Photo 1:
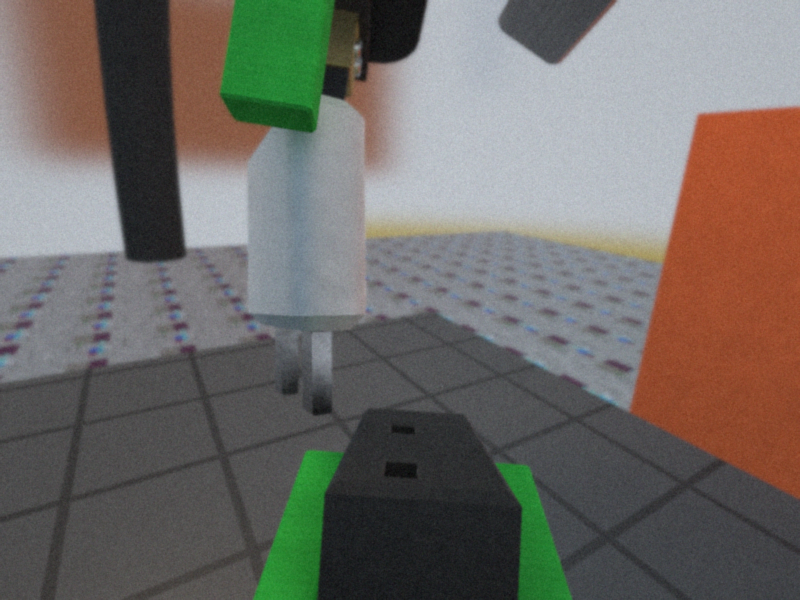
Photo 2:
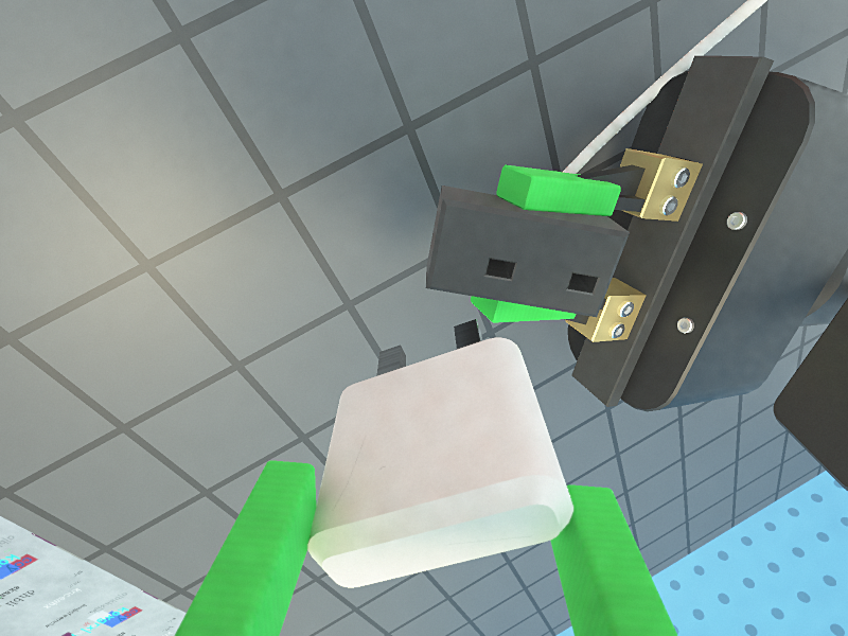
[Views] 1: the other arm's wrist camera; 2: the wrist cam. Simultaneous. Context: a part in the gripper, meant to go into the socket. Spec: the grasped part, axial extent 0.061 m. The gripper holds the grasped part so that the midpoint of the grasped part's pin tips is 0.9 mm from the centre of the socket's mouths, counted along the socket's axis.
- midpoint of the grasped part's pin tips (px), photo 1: (300, 401)
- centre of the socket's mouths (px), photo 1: (402, 444)
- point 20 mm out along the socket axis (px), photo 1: (409, 323)
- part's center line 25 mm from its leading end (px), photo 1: (299, 290)
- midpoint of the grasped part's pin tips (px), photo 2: (429, 340)
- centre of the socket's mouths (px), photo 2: (542, 276)
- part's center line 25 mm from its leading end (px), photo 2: (431, 400)
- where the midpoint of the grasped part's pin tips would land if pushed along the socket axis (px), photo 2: (429, 338)
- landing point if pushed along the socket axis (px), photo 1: (300, 405)
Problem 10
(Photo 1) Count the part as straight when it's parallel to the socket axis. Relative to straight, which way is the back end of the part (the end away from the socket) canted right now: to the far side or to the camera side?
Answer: Camera side
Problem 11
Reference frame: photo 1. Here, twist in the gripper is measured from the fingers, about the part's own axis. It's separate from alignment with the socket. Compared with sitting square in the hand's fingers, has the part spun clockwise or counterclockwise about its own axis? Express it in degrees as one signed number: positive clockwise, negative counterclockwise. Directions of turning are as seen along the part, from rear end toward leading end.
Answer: -25
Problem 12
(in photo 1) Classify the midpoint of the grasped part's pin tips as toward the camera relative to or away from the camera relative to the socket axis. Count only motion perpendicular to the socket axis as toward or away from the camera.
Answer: away
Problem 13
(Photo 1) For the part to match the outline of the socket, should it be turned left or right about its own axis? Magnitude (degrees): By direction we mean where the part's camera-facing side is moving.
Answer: 32° left
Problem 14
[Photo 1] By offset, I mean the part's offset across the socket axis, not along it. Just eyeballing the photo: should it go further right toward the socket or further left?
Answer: It should go further right.
